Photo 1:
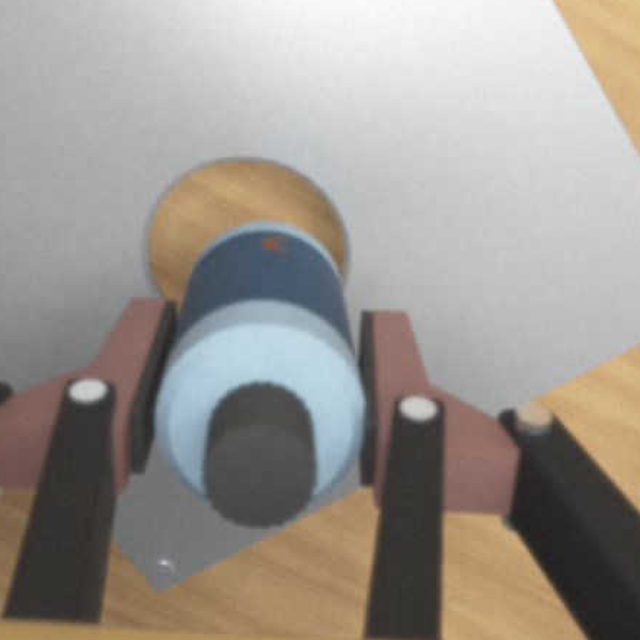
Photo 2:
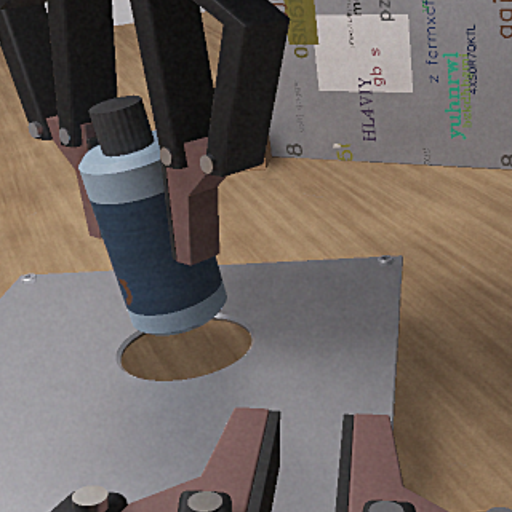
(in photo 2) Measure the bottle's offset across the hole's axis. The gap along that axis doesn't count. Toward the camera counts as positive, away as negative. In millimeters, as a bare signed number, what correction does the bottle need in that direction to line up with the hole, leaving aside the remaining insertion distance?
5.6
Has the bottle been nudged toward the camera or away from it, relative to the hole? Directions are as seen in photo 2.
Away from it
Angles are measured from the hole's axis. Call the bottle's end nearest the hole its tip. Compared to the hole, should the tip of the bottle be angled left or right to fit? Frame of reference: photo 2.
Left.
